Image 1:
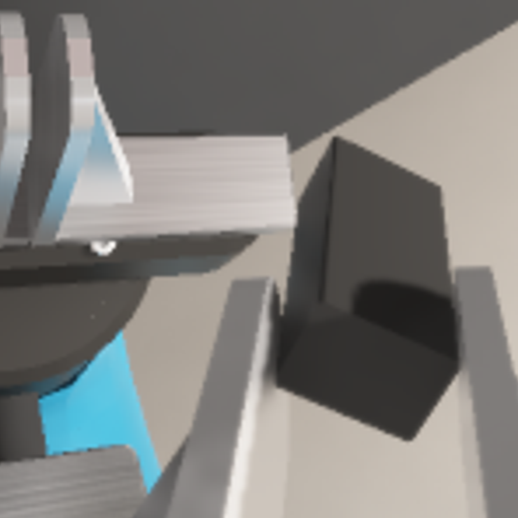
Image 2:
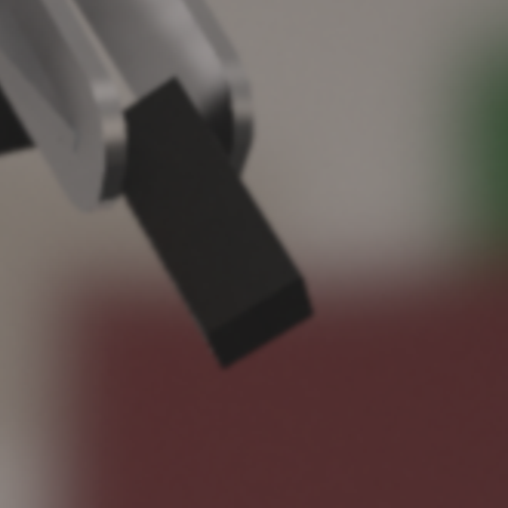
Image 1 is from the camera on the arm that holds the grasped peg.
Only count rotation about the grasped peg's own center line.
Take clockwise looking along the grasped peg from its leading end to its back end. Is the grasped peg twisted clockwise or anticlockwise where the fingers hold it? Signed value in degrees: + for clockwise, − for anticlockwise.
-31
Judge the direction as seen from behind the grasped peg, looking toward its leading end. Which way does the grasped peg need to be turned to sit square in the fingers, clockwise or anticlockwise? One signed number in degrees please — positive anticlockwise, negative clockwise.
31
